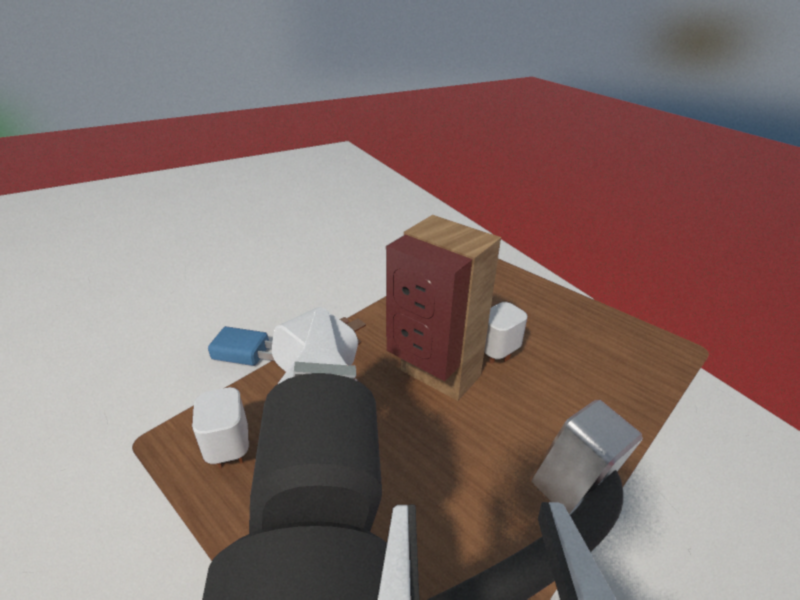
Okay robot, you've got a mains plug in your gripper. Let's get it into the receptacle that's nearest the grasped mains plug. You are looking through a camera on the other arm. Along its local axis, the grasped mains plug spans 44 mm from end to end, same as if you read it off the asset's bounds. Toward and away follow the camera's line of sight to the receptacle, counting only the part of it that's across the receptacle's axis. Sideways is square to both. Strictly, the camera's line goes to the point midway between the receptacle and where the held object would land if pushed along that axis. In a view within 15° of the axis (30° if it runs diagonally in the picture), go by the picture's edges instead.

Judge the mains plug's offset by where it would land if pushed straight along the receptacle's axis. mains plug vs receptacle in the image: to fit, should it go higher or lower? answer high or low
low
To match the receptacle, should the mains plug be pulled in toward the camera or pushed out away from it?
Pulled in
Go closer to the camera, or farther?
Closer.
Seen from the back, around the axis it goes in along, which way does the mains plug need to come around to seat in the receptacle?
Counterclockwise
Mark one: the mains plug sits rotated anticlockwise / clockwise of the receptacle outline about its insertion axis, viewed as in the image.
clockwise
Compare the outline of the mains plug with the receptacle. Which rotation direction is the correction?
Counterclockwise
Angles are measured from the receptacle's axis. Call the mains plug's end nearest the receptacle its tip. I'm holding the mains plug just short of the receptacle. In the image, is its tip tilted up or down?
Down
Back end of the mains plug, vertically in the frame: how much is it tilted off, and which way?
6°, up
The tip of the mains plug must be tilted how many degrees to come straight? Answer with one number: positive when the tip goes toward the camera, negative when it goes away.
+6°
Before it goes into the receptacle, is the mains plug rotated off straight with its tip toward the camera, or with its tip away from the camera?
It's rotated with its tip away from the camera.
